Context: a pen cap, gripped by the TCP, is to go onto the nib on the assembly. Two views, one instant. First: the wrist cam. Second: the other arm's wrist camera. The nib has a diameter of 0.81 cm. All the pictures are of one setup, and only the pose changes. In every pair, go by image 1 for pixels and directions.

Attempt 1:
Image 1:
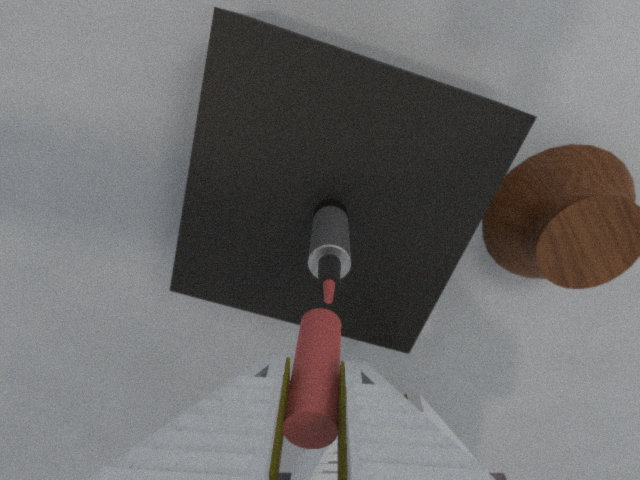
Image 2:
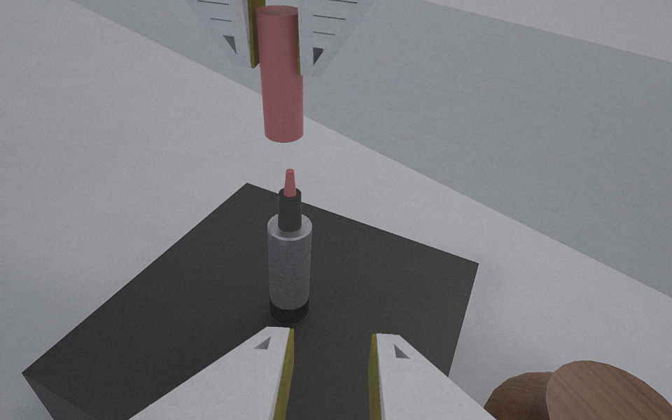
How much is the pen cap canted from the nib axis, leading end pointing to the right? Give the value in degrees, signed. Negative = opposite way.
2
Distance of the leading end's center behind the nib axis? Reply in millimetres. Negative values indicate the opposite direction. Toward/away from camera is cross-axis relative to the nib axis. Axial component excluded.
0
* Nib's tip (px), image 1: (328, 300)
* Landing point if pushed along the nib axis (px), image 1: (322, 298)

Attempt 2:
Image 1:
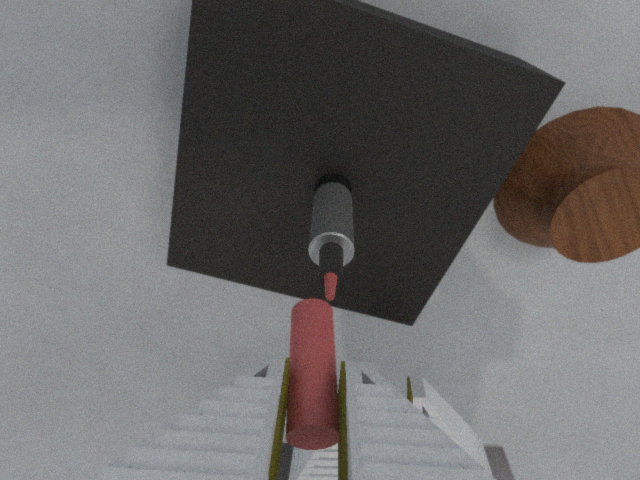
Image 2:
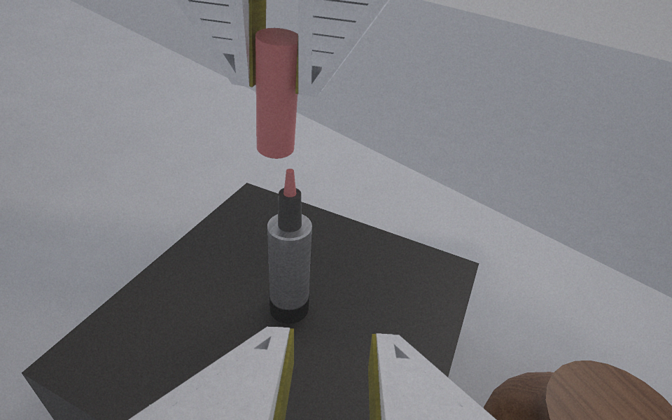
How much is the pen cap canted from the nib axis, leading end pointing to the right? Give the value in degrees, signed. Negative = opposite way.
-4
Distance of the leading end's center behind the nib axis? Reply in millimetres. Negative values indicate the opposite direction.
-1
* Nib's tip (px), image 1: (330, 297)
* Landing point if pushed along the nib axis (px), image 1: (313, 294)

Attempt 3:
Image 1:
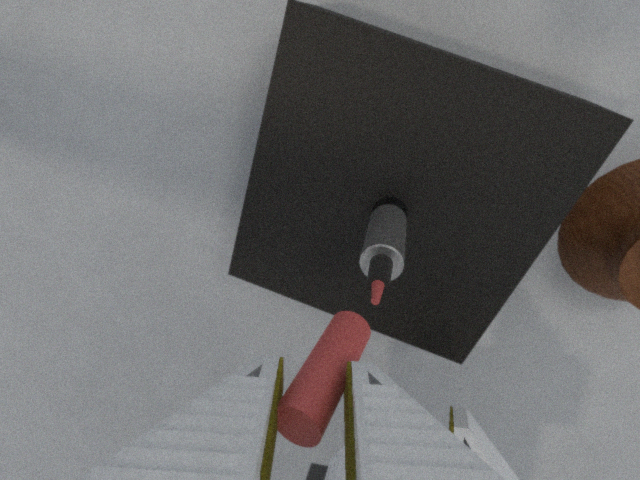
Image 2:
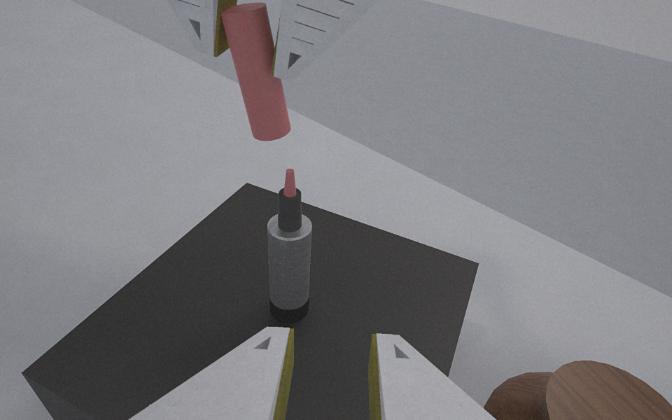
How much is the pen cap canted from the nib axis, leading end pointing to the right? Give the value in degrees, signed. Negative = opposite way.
11
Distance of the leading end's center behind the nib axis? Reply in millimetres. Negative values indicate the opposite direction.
1
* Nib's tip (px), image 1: (375, 301)
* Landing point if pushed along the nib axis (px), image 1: (357, 300)

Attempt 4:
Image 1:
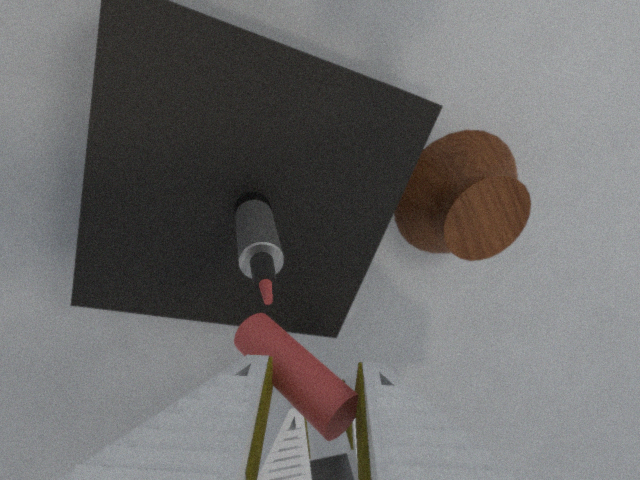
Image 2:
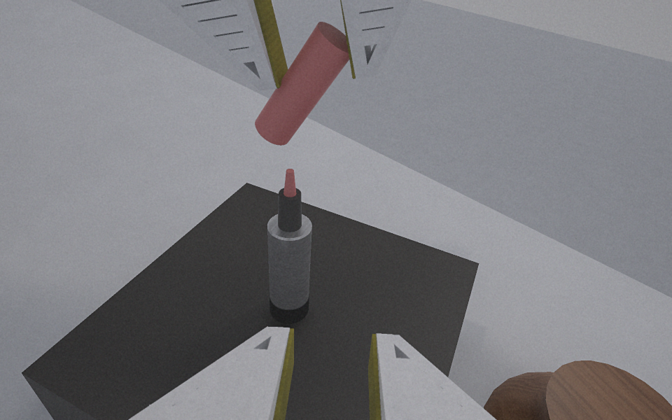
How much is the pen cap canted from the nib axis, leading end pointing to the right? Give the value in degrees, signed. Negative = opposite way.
-31
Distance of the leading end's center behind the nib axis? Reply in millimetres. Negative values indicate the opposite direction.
-1
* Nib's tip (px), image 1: (268, 301)
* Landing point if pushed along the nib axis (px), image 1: (248, 302)
